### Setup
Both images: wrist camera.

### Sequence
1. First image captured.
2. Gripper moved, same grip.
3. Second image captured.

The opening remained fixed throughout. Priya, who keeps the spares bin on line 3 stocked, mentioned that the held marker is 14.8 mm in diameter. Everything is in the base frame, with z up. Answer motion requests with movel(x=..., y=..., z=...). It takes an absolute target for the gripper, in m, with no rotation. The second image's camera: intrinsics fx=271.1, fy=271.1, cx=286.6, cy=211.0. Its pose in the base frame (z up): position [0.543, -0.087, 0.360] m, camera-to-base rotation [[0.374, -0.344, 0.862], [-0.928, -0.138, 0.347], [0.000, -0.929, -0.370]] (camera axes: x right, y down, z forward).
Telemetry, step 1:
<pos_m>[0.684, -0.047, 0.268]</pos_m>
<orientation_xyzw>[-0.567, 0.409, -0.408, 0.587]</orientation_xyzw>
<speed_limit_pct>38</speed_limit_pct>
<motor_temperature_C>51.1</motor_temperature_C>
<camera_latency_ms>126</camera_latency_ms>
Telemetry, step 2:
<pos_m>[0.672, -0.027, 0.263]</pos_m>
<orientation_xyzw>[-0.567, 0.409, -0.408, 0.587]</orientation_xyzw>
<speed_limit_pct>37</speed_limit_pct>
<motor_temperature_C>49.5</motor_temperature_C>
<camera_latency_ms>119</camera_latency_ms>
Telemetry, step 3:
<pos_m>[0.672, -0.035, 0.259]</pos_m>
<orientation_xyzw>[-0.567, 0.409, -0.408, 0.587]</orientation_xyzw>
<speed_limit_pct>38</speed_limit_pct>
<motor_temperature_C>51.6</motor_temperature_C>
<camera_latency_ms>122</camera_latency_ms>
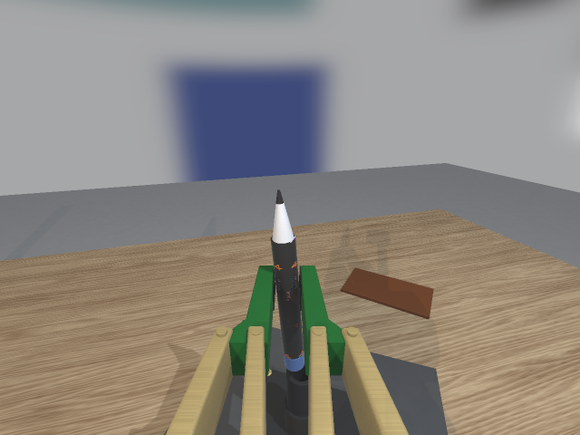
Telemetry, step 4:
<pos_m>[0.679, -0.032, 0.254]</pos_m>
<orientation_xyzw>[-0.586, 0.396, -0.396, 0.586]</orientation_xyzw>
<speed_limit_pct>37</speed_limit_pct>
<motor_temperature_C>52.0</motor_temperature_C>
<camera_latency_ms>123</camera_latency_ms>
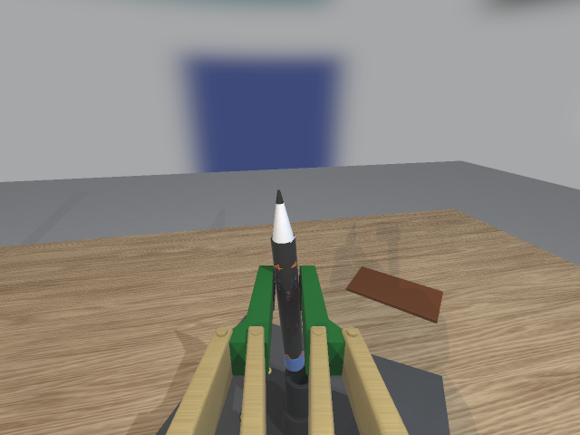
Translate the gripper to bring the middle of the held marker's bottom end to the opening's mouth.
movel(x=0.681, y=-0.036, z=0.244)
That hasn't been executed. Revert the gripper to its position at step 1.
movel(x=0.684, y=-0.047, z=0.268)
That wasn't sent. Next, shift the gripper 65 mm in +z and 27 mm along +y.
movel(x=0.679, y=-0.005, z=0.319)
